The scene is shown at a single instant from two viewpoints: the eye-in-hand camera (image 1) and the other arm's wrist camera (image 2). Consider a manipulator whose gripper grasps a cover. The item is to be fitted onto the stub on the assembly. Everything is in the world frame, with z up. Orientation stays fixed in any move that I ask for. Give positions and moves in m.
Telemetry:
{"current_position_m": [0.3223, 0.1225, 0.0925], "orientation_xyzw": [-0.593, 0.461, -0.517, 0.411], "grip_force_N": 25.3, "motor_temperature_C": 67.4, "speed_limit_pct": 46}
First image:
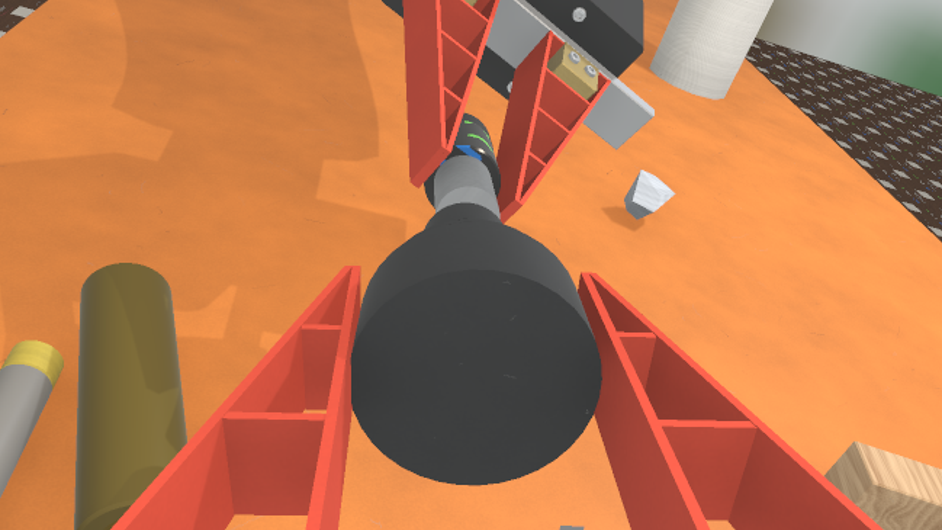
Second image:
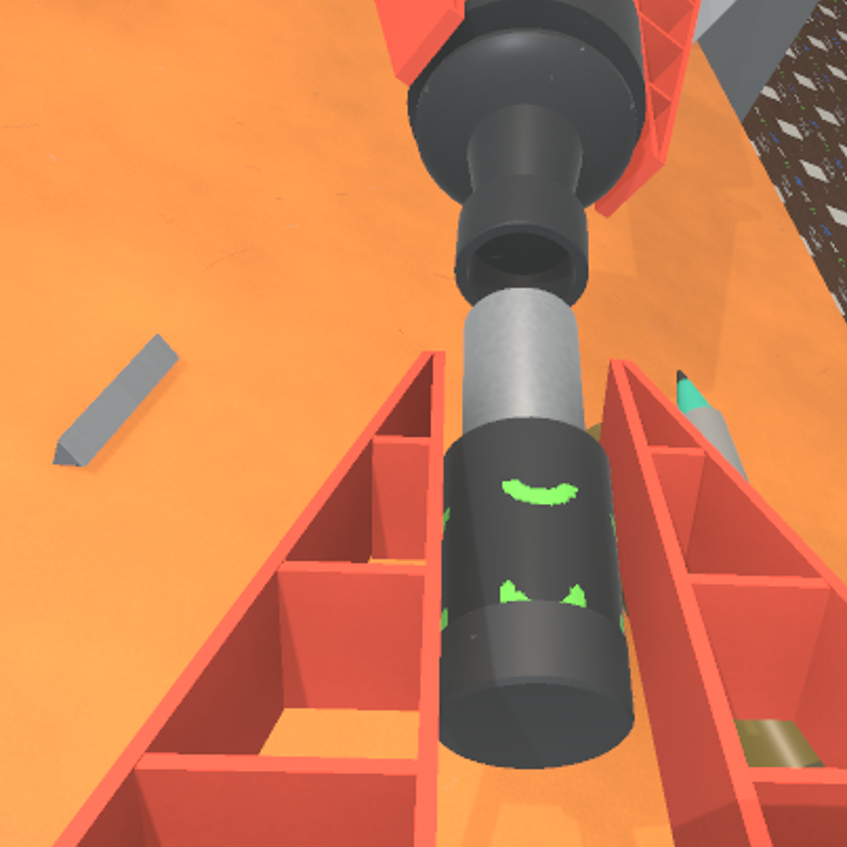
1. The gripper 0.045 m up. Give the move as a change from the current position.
[0.0000, 0.0000, 0.0450]
